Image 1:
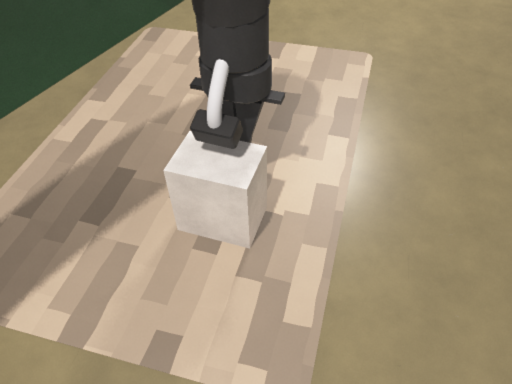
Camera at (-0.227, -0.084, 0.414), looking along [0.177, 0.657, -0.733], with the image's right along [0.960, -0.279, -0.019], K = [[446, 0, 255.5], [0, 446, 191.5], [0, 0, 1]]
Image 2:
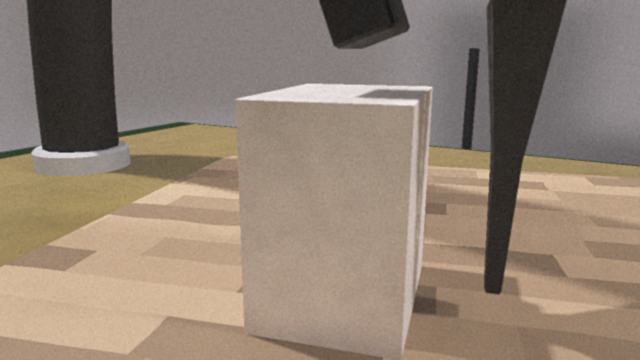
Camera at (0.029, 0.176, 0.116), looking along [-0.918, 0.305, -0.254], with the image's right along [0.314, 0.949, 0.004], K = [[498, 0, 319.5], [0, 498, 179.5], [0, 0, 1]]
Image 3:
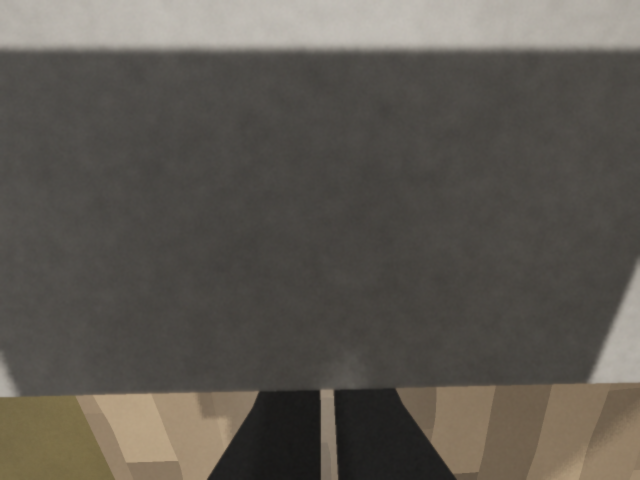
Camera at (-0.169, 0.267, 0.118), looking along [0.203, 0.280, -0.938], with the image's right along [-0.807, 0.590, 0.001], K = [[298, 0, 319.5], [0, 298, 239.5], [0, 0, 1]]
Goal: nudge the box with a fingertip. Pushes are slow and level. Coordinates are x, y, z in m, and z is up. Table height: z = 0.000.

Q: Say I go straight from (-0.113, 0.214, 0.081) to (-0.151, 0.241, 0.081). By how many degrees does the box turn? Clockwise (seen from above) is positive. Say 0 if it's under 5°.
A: 0
